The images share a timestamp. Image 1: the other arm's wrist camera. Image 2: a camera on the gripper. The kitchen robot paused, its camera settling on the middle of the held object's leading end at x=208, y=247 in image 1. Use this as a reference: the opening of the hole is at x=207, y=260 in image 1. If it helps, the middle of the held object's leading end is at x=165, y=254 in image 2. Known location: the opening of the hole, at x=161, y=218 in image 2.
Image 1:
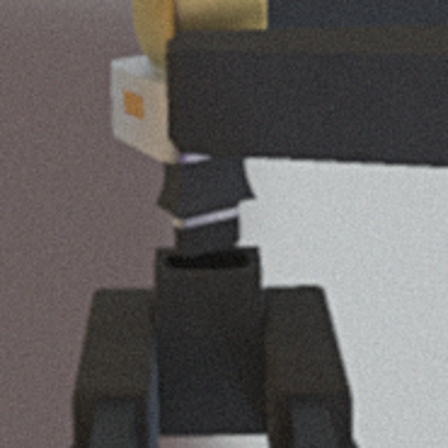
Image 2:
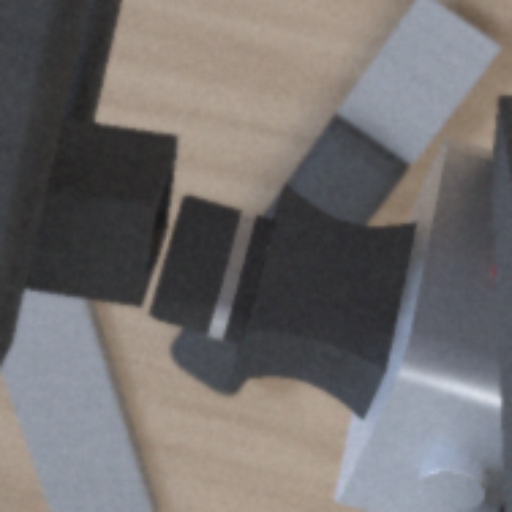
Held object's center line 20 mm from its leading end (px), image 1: x=203, y=116
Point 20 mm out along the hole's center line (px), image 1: x=204, y=134
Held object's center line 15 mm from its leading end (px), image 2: x=361, y=312
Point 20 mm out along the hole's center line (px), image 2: x=434, y=260
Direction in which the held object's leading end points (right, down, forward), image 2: [-0.96, -0.28, -0.07]
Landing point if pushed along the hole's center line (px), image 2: x=156, y=252
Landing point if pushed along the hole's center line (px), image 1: x=208, y=251
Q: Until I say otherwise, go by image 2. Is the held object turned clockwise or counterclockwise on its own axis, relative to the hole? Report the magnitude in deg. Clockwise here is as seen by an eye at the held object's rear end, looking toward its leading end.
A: 30° counterclockwise
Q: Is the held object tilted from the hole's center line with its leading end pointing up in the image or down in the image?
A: Up
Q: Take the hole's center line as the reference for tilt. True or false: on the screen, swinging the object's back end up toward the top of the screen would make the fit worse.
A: False
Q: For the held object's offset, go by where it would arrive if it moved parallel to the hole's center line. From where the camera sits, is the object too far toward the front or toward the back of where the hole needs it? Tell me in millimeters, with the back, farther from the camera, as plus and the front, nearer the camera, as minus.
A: +0.8 mm
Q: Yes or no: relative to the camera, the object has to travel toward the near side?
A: Yes
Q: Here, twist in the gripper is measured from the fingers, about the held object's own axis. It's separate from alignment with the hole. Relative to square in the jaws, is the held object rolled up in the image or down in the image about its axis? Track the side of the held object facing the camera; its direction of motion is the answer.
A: Down
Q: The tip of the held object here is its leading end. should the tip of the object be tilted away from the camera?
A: yes
